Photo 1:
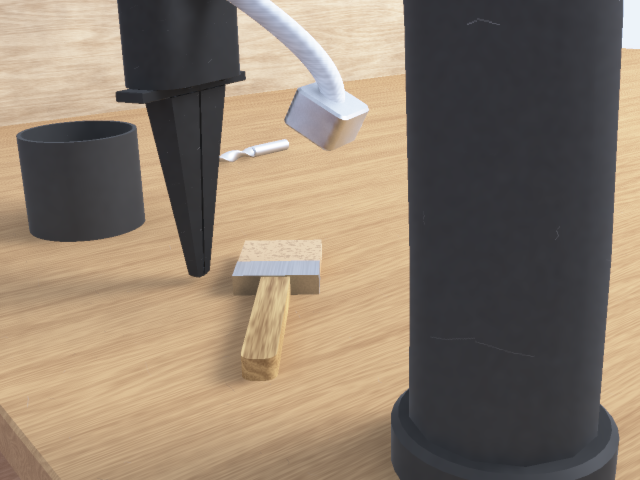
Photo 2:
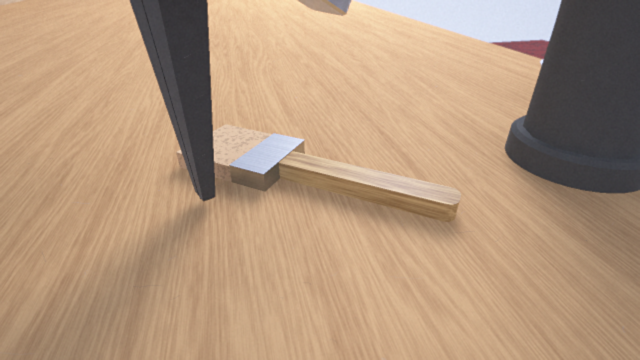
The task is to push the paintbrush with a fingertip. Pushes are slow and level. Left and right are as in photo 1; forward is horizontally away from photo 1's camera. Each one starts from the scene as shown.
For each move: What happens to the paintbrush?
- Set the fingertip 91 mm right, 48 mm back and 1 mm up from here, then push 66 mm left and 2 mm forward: It slides, and turns clockwise by about 30° (seen from above).
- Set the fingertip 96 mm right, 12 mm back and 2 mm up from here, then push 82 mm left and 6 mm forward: It slides, and turns counterclockwise by about 35° (seen from above).
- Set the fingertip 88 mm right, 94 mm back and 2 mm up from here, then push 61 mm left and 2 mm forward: It slides, and turns clockwise by about 20° (seen from above).
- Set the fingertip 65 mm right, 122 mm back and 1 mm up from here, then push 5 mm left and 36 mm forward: It slides along with almost no turn.
